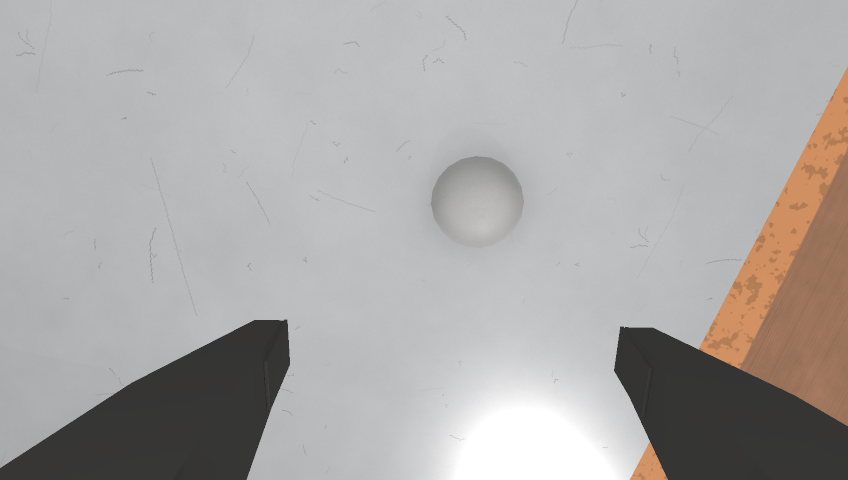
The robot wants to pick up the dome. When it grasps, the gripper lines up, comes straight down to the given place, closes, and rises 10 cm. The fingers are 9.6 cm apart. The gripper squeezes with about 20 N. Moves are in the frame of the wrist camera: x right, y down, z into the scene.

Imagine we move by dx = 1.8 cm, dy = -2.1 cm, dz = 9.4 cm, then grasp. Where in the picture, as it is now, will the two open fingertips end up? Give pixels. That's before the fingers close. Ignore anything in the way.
(376, 259) and (587, 264)

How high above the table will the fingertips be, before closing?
2.4 cm

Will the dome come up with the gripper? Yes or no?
No
